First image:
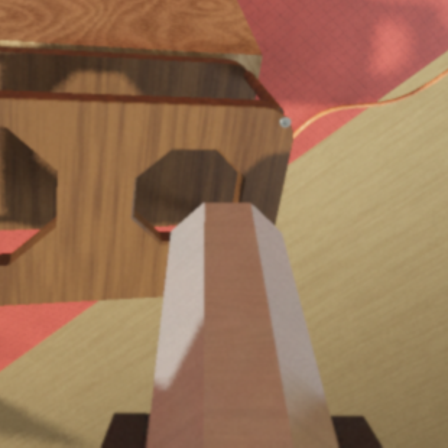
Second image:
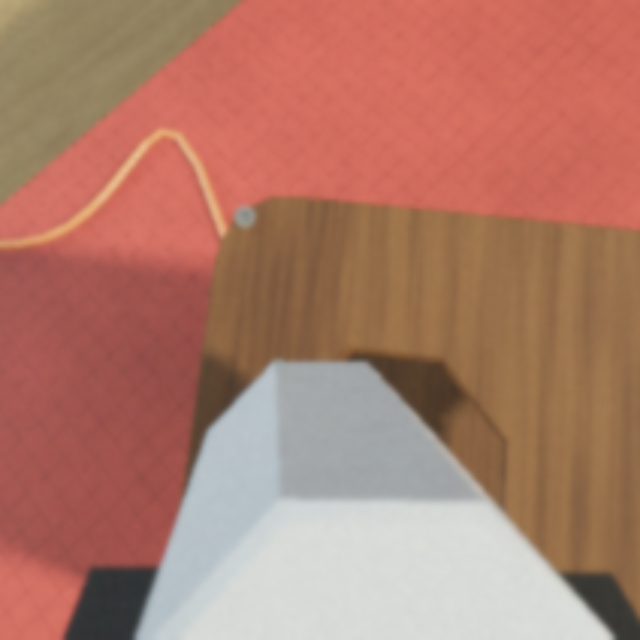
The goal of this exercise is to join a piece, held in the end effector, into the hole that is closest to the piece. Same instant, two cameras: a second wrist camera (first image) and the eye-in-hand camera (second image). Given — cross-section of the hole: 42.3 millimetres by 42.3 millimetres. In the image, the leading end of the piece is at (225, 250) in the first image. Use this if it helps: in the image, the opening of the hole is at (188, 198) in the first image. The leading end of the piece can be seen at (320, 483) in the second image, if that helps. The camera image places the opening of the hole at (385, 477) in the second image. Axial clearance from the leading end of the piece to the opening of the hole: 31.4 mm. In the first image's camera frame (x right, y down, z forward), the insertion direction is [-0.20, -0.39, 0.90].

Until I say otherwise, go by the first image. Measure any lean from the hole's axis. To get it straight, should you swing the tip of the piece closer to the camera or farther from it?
closer
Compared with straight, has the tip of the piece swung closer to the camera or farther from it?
farther
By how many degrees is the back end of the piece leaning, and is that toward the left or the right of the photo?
10°, toward the left.
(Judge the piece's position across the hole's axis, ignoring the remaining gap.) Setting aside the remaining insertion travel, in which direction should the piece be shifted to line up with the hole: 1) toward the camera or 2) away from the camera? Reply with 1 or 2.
1
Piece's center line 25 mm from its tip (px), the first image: (229, 298)
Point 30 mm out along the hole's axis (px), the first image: (204, 247)
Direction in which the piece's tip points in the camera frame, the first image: [0.00, -0.30, 0.96]
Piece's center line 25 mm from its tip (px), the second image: (328, 519)
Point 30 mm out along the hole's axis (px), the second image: (364, 490)
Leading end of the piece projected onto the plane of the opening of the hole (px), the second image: (348, 471)
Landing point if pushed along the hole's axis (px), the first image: (206, 198)
